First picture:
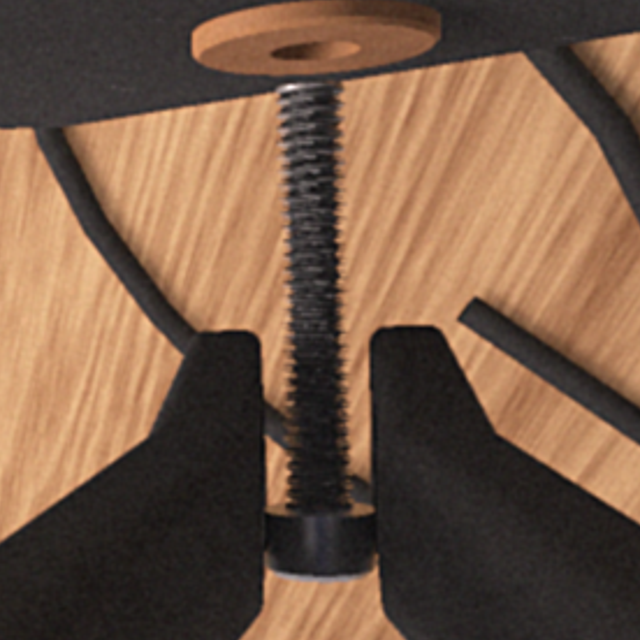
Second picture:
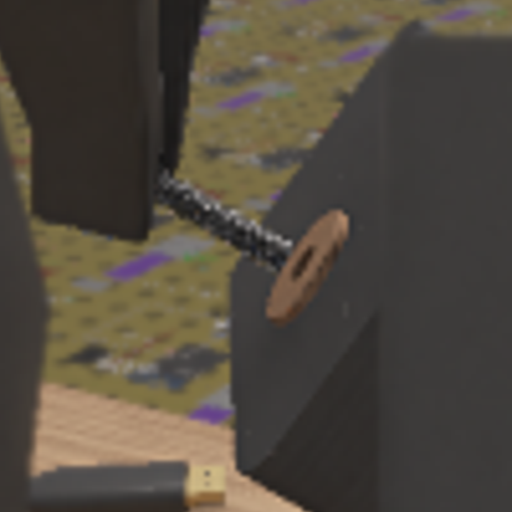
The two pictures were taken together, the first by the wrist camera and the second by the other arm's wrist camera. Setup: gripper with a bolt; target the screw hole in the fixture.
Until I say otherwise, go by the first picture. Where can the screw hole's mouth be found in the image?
(314, 51)
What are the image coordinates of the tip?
(309, 85)
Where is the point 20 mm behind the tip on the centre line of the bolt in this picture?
(316, 366)
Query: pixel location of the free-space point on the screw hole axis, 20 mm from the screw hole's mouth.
(322, 335)
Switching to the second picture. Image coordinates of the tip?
(284, 258)
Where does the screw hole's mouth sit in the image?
(301, 264)
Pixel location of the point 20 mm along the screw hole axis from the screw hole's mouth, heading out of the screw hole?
(172, 183)
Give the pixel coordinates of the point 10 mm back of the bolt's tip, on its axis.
(218, 220)
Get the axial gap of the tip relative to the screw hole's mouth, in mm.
2
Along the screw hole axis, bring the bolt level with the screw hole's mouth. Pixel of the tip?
(297, 267)
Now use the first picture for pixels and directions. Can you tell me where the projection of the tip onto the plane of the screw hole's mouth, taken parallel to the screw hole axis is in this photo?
(309, 55)
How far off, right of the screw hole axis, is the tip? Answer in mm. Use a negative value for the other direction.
0
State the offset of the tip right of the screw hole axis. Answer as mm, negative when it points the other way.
0
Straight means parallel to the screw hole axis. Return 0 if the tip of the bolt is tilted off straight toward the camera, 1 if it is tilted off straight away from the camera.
0
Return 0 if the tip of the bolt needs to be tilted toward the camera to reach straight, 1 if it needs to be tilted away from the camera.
1
